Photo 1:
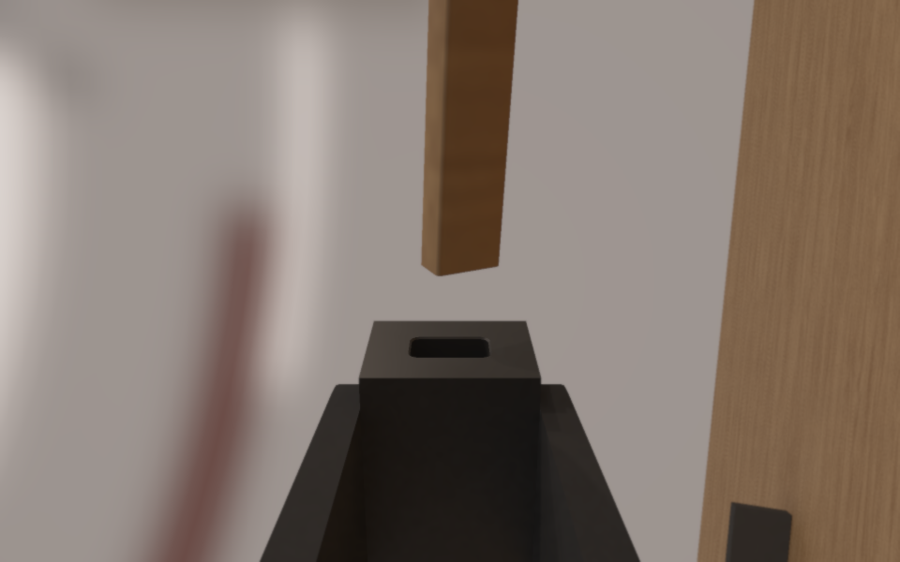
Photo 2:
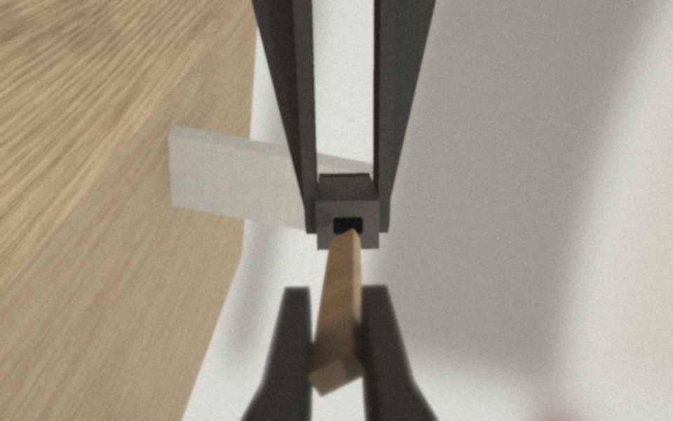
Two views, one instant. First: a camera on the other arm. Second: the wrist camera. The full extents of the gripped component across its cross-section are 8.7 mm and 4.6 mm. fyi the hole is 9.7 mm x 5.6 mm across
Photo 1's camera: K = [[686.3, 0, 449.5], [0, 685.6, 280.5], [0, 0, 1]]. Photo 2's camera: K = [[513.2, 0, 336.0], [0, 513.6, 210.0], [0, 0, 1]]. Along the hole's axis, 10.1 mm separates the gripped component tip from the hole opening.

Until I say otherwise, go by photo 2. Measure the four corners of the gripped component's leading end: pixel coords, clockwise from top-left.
(328, 241), (353, 228), (361, 240), (336, 254)
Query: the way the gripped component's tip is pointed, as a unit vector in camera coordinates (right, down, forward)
[0.03, -0.22, 0.97]
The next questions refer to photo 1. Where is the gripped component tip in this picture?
(460, 265)
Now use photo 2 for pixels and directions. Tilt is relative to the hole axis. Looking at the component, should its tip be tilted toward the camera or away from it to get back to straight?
toward
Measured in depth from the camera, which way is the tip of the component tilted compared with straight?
Away from the camera
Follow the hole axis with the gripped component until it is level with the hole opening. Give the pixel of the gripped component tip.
(344, 231)
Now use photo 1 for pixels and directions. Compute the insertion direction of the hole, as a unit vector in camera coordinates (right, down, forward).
[0.00, 0.94, 0.34]
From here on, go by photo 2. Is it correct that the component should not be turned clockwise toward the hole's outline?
No
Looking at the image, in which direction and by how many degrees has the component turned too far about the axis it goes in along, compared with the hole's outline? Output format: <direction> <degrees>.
counterclockwise 30
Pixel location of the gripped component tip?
(344, 241)
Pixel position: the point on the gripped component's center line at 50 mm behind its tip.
(340, 308)
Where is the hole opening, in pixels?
(347, 225)
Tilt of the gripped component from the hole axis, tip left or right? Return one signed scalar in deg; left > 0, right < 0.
-2
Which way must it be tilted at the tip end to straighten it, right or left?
left
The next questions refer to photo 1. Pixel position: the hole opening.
(449, 346)
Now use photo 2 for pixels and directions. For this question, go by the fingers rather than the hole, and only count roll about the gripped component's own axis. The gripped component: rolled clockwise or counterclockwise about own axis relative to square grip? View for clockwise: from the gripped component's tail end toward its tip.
Counterclockwise
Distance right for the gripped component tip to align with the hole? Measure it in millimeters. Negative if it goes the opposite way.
+1.3
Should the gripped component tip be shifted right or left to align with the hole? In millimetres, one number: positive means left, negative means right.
-1.3
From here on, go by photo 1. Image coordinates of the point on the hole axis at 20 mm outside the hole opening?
(449, 186)
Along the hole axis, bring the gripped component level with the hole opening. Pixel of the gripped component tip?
(459, 340)
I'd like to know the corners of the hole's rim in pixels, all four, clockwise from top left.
(412, 337), (487, 337), (490, 356), (409, 356)
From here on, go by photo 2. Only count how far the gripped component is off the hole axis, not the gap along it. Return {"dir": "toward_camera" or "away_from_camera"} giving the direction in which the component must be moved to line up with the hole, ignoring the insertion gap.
{"dir": "toward_camera"}
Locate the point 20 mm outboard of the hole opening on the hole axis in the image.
(349, 246)
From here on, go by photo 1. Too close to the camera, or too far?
Too far.
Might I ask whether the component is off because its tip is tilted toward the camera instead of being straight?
No
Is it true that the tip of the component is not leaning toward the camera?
Yes
